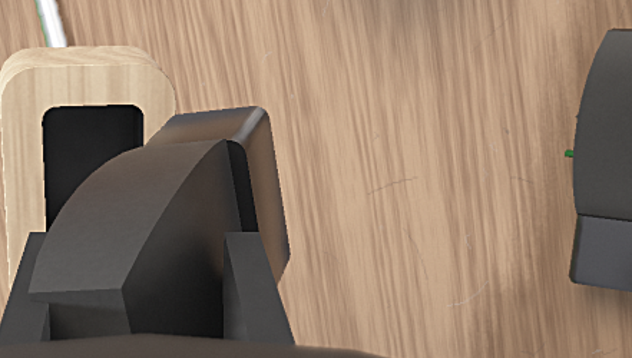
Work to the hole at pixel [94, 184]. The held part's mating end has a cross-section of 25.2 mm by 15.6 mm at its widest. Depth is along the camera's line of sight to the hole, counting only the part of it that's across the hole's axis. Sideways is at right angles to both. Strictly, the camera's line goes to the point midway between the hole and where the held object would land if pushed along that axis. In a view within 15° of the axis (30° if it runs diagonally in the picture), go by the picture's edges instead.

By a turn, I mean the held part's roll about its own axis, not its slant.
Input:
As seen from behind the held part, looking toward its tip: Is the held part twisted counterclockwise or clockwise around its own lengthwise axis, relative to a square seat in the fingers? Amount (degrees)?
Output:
12° counterclockwise
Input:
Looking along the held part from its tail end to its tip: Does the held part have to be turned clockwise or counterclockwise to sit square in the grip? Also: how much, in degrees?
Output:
12° clockwise
